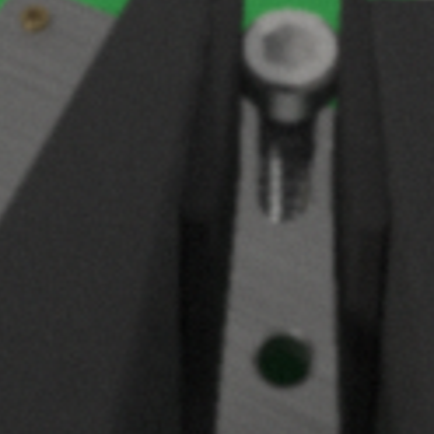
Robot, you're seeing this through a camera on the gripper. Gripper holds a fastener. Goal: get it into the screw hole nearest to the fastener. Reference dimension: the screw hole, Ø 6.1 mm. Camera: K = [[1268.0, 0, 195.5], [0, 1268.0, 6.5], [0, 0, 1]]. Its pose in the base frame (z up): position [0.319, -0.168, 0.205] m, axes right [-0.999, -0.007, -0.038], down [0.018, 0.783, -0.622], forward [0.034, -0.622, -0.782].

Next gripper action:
It's lined up and straight, so slide it straight in.
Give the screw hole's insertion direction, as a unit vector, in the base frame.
[0.00, 0.00, -1.00]
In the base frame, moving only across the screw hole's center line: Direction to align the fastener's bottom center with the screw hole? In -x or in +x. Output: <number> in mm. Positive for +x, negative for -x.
-0.5
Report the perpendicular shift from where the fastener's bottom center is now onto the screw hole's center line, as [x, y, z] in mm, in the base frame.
[-0.5, -0.1, 0.0]
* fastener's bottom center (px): (284, 199)
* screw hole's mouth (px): (283, 357)
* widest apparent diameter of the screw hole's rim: 56 px
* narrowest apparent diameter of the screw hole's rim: 53 px
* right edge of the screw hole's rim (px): (311, 359)
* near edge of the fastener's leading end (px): (283, 224)
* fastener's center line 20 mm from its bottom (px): (289, 66)
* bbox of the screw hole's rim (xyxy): [256, 331, 311, 384]
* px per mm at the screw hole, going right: 9.2
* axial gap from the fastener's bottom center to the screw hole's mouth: 34.3 mm
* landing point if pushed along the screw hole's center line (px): (279, 358)
